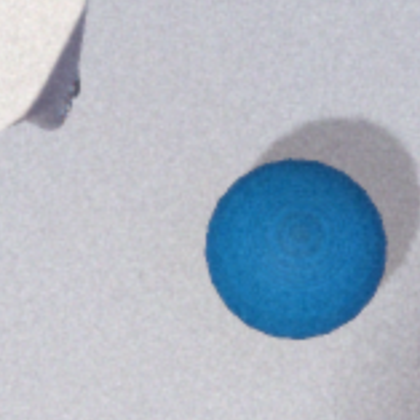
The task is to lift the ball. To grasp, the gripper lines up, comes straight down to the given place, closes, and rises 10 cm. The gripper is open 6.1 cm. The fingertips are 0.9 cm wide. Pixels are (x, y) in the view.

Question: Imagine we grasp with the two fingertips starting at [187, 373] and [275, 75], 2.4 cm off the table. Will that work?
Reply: No
